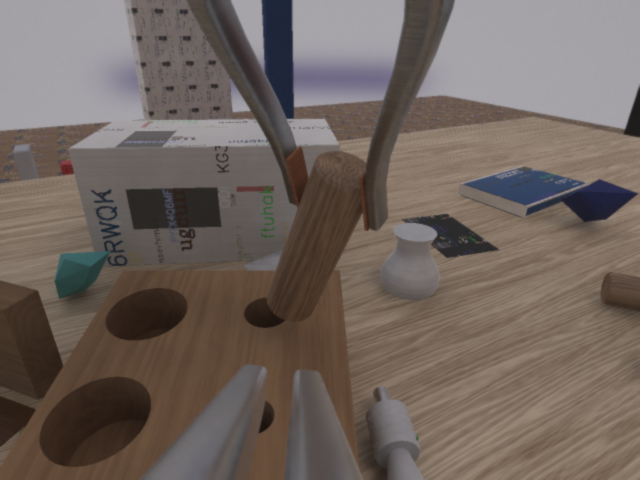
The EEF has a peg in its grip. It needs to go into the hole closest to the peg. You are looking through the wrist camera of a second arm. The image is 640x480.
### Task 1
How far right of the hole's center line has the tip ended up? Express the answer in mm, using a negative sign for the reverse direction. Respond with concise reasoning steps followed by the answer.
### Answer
Tip at [290, 302], hole at [266, 311]
Gap along the axis ≈ 17.0 mm
Pushed straight in, it lands at [290, 327]
Its miss has a component of 23.1 px right
Scale that way ≈ 1.92 px/mm
Offset = 23.1 / 1.92 = 12.0 mm
=> 12.0
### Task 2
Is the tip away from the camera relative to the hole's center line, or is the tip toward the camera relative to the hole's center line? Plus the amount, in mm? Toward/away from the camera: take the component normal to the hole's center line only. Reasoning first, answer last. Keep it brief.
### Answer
Tip at [290, 302], hole at [266, 311]
Gap along the axis ≈ 17.0 mm
Pushed straight in, it lands at [290, 327]
Its miss has a component of 17.7 px toward the camera
Scale that way ≈ 1.31 px/mm
Offset = 17.7 / 1.31 = 13.5 mm
=> Toward, 13.5 mm
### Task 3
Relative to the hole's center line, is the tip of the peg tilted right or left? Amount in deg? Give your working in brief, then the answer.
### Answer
Tip at [290, 302]
50 mm back along its center line: [320, 231]
If it were straight, that would be at [287, 212]
The difference has a component of 30.8 px right
At about 2.38 px/mm, that's 30.8 / 2.38 = 12.9 mm
Its rear end leans asin(12.9 / 50) = 15° that way, so its tip points left
=> Left, 15 degrees
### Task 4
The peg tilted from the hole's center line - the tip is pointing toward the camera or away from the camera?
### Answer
Away
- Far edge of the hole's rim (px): [266, 297]
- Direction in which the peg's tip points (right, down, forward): [-0.30, 0.68, 0.67]
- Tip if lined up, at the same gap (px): [265, 286]
